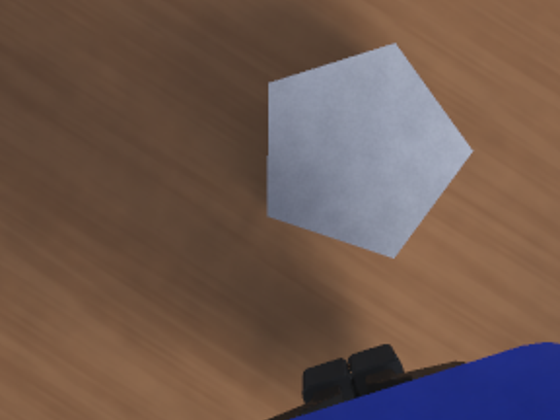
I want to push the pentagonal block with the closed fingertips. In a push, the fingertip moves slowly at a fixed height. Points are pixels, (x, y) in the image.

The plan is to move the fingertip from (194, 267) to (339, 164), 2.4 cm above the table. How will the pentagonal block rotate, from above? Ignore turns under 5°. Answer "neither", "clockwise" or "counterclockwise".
neither

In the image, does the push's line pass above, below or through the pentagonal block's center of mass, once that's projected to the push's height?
Through it
